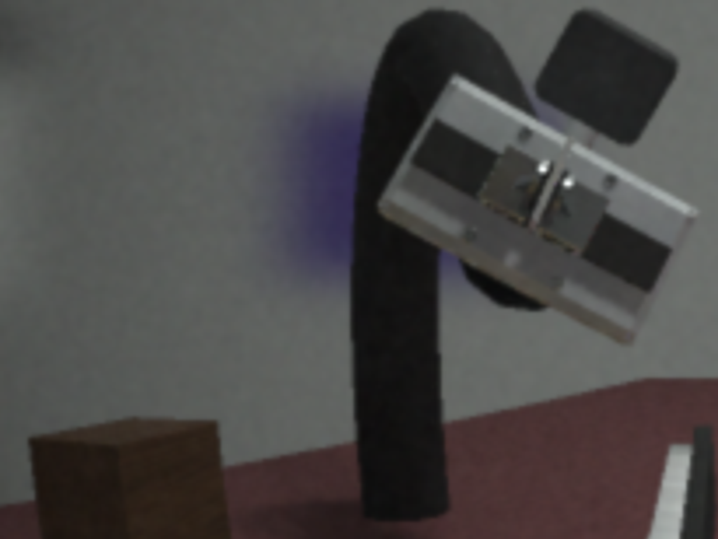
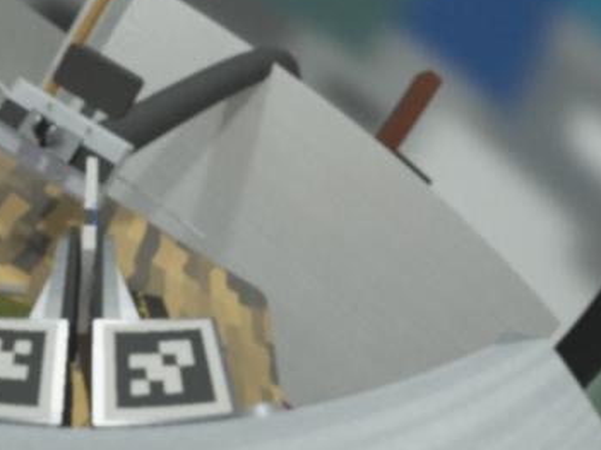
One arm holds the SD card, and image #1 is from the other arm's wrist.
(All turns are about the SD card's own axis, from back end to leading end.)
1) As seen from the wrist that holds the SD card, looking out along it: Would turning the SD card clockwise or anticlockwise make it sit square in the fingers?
Anticlockwise
